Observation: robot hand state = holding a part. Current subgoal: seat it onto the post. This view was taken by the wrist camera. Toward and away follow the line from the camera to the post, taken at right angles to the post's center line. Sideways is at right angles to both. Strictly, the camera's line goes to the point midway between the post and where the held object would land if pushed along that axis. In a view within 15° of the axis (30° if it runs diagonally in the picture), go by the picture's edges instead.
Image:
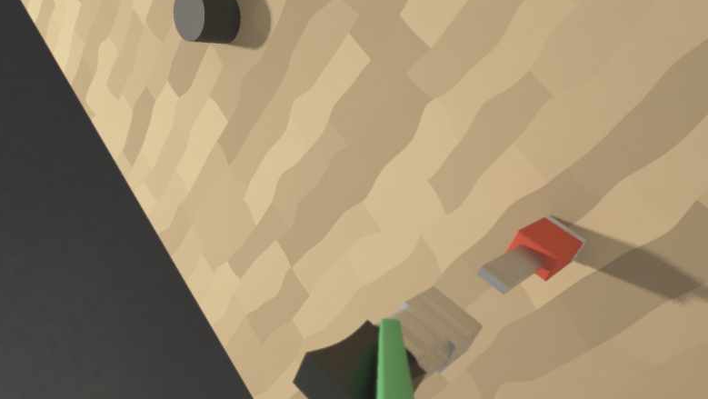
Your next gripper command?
Tilt the part's tail end 2.3° away from the viewer, pivoting on its leading end. Move the part 2.5 mm toward the top of the picture. Then slide it straight on.
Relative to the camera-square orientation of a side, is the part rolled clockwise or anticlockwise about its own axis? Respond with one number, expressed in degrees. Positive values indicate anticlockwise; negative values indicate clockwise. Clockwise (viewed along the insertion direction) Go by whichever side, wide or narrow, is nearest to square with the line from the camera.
20.8
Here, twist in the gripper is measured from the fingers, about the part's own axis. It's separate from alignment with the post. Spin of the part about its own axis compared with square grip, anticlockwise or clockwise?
Clockwise
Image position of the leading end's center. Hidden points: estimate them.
[449, 318]
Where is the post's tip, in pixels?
[492, 280]
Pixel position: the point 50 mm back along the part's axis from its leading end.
[330, 397]
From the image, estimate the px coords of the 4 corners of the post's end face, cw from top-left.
[480, 266], [508, 287], [503, 294], [476, 274]
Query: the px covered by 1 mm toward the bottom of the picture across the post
3.3
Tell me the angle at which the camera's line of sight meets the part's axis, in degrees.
35.0°
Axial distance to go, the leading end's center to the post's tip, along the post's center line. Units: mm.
28.4 mm
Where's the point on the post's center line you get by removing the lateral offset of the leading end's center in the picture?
[445, 309]
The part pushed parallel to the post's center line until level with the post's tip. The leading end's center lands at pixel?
[495, 287]
